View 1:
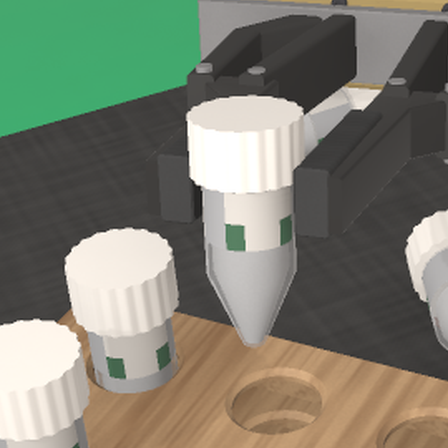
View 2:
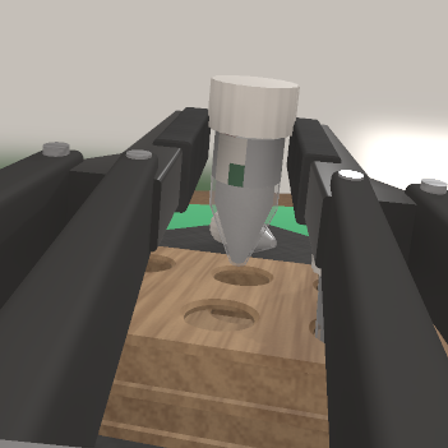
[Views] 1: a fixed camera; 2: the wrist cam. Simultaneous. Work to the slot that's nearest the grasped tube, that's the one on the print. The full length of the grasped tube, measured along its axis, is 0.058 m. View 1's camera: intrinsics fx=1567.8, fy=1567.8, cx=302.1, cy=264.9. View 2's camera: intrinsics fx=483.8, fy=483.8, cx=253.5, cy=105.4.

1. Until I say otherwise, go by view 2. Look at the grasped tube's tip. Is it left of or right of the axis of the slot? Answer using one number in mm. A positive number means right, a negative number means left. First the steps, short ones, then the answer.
Lower end at [237, 262], slot at [219, 313]
Gap along the axis ≈ 16.7 mm
Pushed straight in, it lands at [233, 315]
Its miss has a component of 14.2 px right
Scale that way ≈ 3.17 px/mm
Offset = 14.2 / 3.17 = 4.5 mm
Answer: 4.5
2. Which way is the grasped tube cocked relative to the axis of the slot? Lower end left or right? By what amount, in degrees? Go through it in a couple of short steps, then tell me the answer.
Lower end at [237, 262]
50 mm back along its center line: [252, 107]
If it were straight, that would be at [250, 104]
The difference has a component of 2.1 px right
At about 3.23 px/mm, that's 2.1 / 3.23 = 0.7 mm
Its top leans asin(0.7 / 50) = 1° that way, so its lower end points left
Answer: left, 1°
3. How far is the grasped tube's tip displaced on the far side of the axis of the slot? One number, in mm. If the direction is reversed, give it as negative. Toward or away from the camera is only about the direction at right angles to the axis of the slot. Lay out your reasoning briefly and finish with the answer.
View 2: lower end at [237, 262], slot at [219, 313]
View 1: lower end at [254, 342], slot at [276, 400]
Let g be the gap along the axis, d the offset away from view 2's camera, and s the offset to the right in view 2
s ≈ 4.5 mm
In view 2 it looks 15.3 mm out along the axis: 0.93 g + 0.37 d - 0.01 s = 15.3
In view 1 it looks 14.3 mm out along the axis: 0.77 g - 0.6 d + 0.23 s = 14.3
Solving: g = 16.7 mm, d = -0.6 mm
Answer: -0.6
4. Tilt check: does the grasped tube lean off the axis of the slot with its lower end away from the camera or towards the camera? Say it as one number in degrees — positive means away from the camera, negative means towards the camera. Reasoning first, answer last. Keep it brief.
If it were straight, the grasped tube would be seen about 74° from end-on
It's seen about 63° from end-on
Its top leans 74 - 63 = 11° towards the camera, so its lower end points away from the camera
Answer: 11
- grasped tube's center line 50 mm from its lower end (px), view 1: [246, 146]
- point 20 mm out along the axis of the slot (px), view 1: [270, 335]
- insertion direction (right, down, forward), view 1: [0.07, 0.82, 0.57]
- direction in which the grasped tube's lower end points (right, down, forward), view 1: [0.02, 0.91, 0.41]
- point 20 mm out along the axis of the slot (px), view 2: [224, 250]
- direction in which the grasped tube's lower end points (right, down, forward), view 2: [-0.10, 0.98, 0.16]
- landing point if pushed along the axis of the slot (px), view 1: [260, 395]
